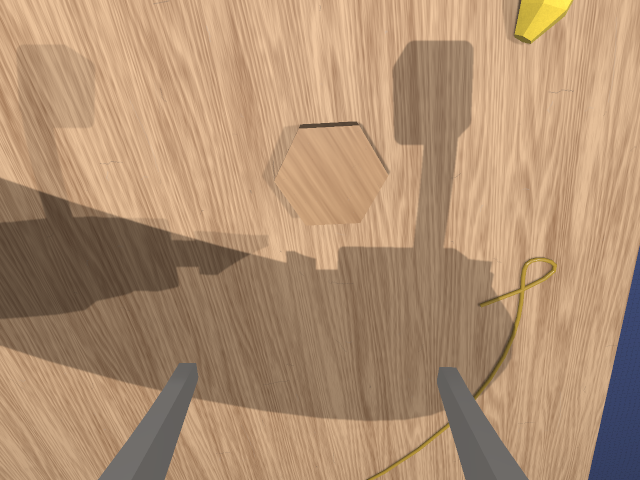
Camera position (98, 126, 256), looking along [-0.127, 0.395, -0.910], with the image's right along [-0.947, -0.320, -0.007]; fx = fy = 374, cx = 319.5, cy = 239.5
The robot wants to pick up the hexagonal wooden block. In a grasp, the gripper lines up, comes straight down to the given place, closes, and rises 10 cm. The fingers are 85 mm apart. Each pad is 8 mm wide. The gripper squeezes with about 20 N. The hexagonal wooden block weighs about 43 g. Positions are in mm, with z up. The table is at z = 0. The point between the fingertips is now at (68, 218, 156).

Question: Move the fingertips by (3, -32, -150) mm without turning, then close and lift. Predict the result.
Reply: It's held firmly, and lifts cleanly.

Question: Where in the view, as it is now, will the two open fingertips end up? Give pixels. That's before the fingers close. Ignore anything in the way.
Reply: (269, 174) and (393, 176)

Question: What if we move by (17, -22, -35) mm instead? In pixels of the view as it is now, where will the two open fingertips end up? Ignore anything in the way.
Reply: (191, 259) and (399, 262)

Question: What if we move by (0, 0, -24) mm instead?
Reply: (215, 327) and (421, 330)

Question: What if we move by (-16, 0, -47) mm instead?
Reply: (260, 305) and (439, 308)
